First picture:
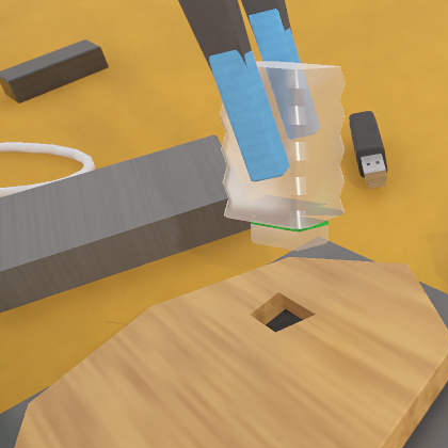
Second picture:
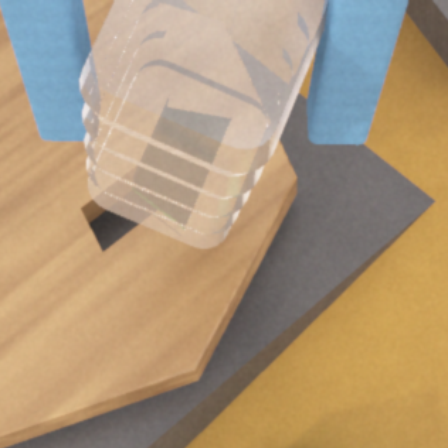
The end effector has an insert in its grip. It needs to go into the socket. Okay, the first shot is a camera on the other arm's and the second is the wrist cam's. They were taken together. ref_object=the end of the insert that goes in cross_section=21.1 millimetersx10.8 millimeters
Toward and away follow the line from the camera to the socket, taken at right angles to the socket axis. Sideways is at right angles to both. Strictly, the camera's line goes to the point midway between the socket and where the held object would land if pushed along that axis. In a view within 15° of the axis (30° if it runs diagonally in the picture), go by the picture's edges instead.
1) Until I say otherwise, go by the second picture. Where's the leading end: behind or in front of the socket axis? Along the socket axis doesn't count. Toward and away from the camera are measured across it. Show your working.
The second picture: leading end at (175, 173), socket at (128, 201)
The first picture: leading end at (286, 242), socket at (279, 313)
Let g be the gap along the axis, d the offset away from the second picture's camera, and s the offset to the right in the second picture
s ≈ 10.0 mm
In the second picture it looks 2.2 mm out along the axis: 0.58 g + 0.81 d - 0.05 s = 2.2
In the first picture it looks 17.6 mm out along the axis: 0.88 g + 0.07 d + 0.47 s = 17.6
Solving: g = 15.3 mm, d = -7.6 mm
Answer: in front
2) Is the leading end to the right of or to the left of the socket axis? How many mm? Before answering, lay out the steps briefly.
Leading end at (175, 173), socket at (128, 201)
Gap along the axis ≈ 15.3 mm
Pushed straight in, it lands at (186, 219)
Its miss has a component of 51.0 px to the right
Scale that way ≈ 5.08 px/mm
Offset = 51.0 / 5.08 = 10.0 mm
Answer: right, 10.0 mm
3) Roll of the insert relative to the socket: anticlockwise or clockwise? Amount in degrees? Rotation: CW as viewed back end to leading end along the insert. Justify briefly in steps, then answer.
Across its leading end, its midline runs from (149, 161) to (202, 184)
Matched to the socket, that would run from (157, 151) to (194, 195)
So it's rolled about 27° anticlockwise
Answer: anticlockwise, 27°
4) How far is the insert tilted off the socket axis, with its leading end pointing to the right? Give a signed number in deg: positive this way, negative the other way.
-8
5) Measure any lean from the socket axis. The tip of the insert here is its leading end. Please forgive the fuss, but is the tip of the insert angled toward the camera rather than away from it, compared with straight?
No
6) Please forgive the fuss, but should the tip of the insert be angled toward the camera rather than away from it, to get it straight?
Yes
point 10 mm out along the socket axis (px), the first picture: (267, 283)
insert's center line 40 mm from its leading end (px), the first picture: (283, 98)
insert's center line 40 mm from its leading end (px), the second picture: (203, 63)
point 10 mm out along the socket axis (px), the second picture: (118, 171)
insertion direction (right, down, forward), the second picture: [0.10, 0.40, 0.91]
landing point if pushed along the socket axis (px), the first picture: (303, 287)
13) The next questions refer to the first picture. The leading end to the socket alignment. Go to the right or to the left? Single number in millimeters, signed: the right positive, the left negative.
-8.9
